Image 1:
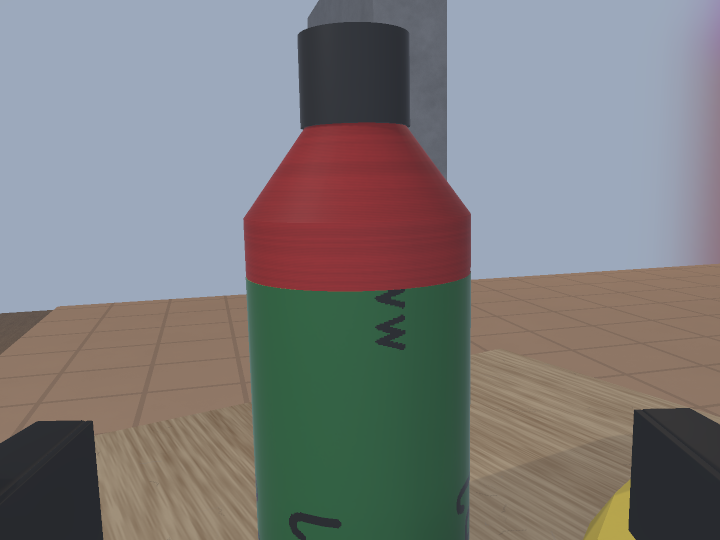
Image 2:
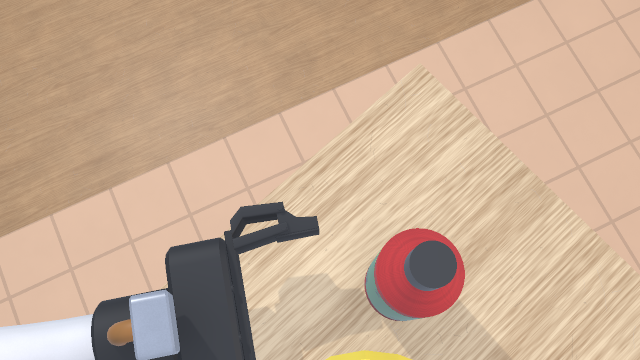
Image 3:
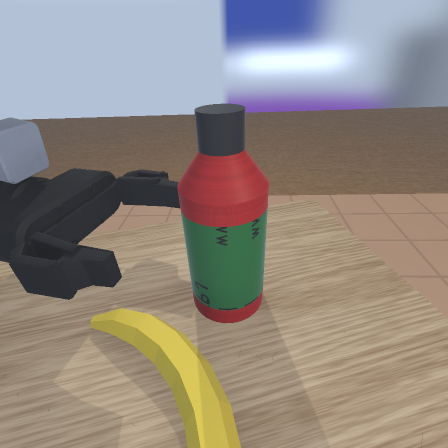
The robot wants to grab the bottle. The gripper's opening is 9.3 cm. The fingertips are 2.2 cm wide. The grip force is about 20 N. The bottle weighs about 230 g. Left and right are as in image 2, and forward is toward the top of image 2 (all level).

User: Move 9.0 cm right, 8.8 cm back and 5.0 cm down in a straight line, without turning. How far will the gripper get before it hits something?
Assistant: About 5.7 cm
